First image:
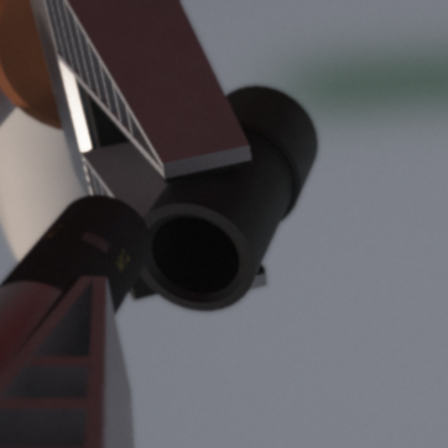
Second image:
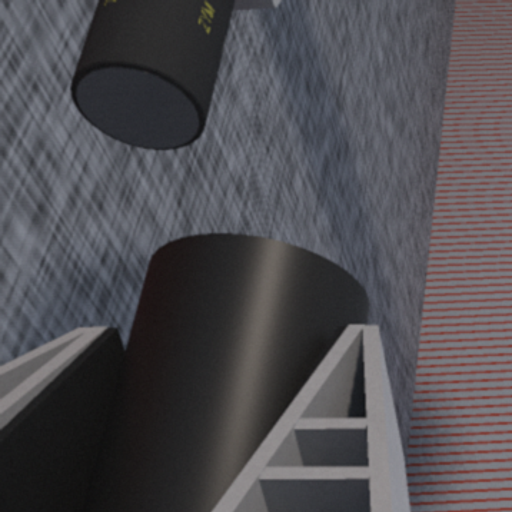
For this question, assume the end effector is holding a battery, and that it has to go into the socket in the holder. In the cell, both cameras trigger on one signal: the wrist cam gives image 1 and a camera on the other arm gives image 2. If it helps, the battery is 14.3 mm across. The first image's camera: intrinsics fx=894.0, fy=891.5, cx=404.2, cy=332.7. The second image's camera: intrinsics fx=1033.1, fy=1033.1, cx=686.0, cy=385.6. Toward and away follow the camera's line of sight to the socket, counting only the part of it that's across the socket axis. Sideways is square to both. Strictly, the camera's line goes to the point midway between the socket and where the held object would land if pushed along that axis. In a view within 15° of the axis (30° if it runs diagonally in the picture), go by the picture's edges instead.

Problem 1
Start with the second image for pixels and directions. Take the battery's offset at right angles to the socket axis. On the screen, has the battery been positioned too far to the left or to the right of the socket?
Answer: It has been positioned too far to the left.
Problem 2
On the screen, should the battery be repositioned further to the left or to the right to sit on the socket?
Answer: It should be repositioned further to the right.
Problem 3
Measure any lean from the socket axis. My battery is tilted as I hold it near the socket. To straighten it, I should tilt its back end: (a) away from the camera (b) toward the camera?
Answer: b
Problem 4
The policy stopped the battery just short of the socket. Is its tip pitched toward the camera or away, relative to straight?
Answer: Its tip is pitched toward the camera.
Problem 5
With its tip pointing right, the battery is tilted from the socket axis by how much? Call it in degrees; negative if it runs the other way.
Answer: 1
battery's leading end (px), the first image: (106, 236)
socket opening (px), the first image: (193, 259)
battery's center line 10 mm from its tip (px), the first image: (84, 266)
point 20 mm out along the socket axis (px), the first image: (158, 320)
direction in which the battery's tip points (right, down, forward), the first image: [0.02, -0.52, 0.85]
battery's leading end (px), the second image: (138, 110)
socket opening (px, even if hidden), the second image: (262, 291)
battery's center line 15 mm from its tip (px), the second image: (163, 21)
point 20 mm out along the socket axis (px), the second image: (292, 146)
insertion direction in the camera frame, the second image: [0.00, 0.90, -0.43]
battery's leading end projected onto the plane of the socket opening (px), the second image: (91, 271)
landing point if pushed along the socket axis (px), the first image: (153, 175)
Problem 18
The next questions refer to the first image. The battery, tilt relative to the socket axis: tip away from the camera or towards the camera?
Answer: away
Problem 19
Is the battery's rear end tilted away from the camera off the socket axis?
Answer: no
